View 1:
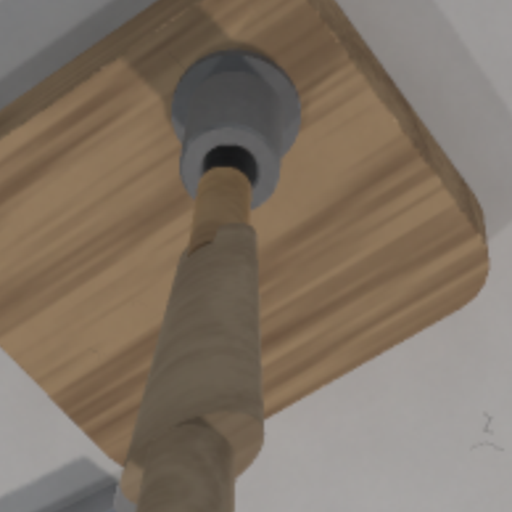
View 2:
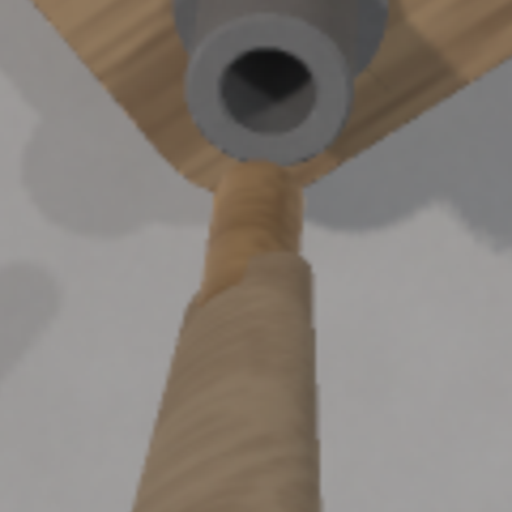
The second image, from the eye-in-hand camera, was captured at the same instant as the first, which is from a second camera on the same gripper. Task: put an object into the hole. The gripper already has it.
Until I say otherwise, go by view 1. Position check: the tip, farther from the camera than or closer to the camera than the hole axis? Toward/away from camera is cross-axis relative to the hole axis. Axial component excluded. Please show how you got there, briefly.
View 1: tip at (224, 190), hole at (229, 170)
View 2: tip at (259, 198), hole at (268, 94)
Let g be the gap along the axis, d the offset away from view 1's camera, and s the offset to the right in view 1
s ≈ -0.2 mm
In view 1 it looks 2.0 mm out along the axis: 0.47 g + 0.88 d = 2.0
In view 2 it looks 6.6 mm out along the axis: 0.45 g - 0.89 d + 0.01 s = 6.6
Solving: g = 9.3 mm, d = -2.7 mm
Answer: closer
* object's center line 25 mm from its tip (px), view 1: (208, 319)
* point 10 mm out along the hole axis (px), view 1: (223, 215)
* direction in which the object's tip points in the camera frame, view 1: [0.01, -0.61, 0.79]
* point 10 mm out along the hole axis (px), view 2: (259, 165)
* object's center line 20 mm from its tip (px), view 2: (239, 362)
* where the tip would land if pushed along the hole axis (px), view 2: (268, 131)
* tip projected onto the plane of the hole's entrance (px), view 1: (229, 148)
